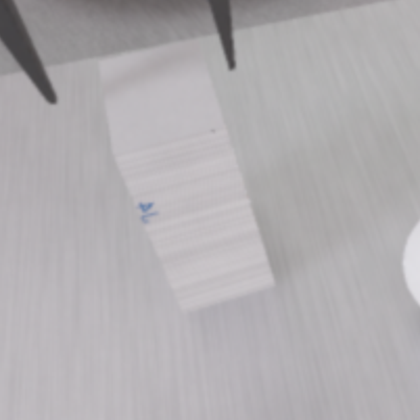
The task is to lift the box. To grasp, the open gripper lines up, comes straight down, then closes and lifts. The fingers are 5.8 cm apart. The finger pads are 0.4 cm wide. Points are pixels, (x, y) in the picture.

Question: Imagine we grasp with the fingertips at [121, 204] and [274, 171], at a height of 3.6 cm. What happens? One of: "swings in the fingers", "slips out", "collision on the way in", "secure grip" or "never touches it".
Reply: secure grip
